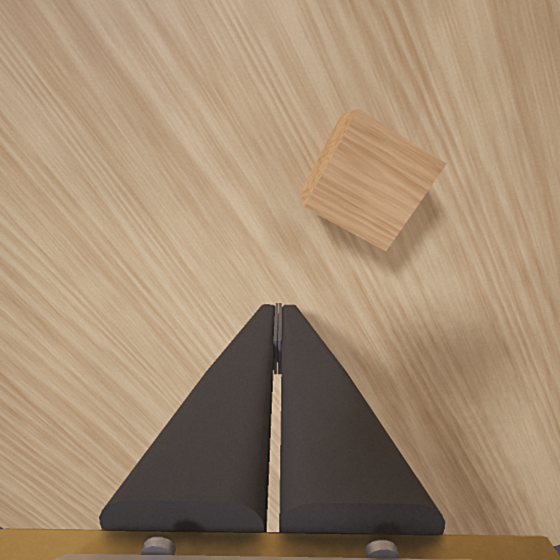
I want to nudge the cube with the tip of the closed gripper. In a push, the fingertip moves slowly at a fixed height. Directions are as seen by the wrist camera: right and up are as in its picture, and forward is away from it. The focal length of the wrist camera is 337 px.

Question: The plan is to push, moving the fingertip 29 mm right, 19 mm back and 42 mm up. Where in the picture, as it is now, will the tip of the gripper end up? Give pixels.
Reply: (364, 202)

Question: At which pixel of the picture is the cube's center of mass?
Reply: (362, 179)

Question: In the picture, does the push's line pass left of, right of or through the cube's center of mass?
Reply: Right of it

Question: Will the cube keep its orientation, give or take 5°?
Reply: No.
